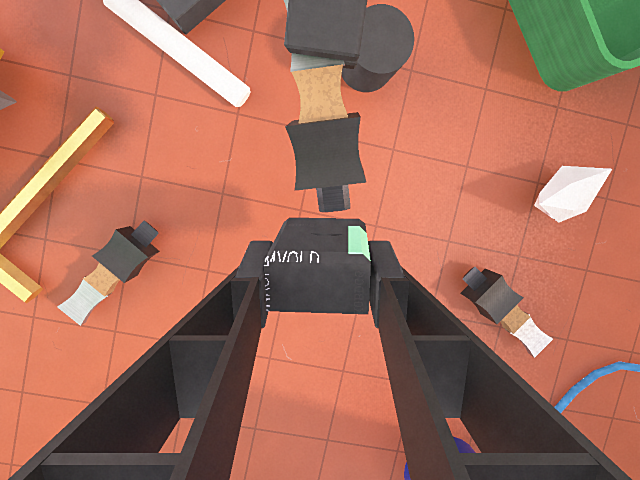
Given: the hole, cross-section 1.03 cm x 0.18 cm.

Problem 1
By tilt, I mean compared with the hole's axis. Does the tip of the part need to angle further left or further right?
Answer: Further left
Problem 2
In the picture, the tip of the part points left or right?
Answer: right
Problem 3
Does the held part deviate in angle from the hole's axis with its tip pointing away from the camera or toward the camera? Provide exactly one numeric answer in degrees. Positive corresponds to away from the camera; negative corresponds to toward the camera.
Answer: 1
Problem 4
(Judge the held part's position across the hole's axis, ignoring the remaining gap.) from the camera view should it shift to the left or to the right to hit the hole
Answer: to the left
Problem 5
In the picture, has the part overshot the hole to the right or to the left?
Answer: It has overshot to the right.
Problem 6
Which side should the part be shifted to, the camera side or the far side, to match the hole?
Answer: The far side, 16 mm.
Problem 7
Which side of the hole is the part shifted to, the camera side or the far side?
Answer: The camera side, 16 mm.
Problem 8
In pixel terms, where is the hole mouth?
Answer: [327, 234]
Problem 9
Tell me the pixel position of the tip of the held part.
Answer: [334, 211]
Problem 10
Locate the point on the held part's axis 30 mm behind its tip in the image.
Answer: [318, 75]
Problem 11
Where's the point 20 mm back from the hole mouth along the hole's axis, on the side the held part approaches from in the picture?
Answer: [327, 162]
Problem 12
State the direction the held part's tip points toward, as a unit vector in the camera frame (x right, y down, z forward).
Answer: [0.13, 0.93, 0.34]
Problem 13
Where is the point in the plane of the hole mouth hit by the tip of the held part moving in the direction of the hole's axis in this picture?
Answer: [334, 254]
